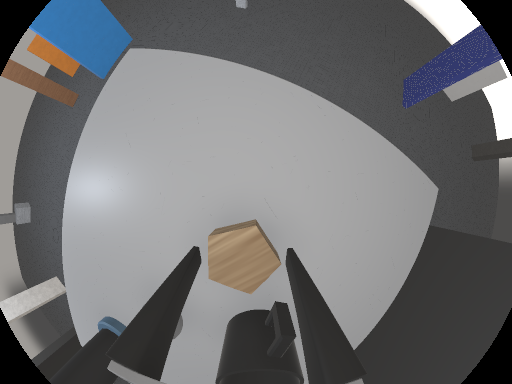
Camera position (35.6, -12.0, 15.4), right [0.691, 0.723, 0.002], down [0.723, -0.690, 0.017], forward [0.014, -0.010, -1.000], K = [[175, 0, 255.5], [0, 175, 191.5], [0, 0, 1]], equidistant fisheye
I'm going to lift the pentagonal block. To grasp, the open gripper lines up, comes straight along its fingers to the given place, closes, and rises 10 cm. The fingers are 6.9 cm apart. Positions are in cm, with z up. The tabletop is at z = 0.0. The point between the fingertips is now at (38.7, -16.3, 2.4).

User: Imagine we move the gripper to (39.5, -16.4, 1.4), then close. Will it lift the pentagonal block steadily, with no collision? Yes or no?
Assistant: Yes

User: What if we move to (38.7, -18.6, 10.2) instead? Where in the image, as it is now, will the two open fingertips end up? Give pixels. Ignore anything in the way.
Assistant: (132, 327) and (274, 350)

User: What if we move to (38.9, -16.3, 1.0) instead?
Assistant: (205, 249) and (284, 251)
